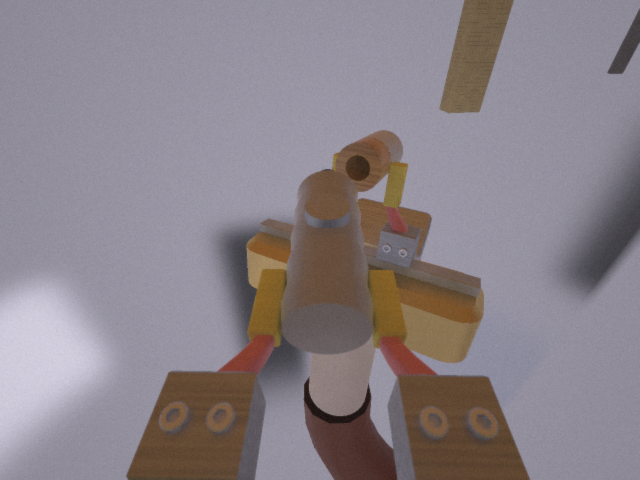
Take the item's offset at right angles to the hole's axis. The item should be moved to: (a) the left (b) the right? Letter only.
b

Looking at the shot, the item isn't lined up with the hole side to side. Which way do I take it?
Right

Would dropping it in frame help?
No

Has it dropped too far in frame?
Yes

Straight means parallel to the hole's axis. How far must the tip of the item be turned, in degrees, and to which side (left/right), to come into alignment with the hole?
25 degrees, right

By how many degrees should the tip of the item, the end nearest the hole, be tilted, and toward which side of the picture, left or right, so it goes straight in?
25° to the right

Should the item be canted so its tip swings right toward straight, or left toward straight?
Right

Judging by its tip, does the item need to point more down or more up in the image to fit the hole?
down

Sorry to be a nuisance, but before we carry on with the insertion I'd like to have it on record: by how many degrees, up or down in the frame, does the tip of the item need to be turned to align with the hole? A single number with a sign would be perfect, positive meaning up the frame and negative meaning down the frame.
-12°

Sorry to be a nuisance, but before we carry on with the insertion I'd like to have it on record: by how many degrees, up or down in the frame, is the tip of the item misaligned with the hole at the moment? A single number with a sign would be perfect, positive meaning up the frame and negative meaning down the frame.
+12°
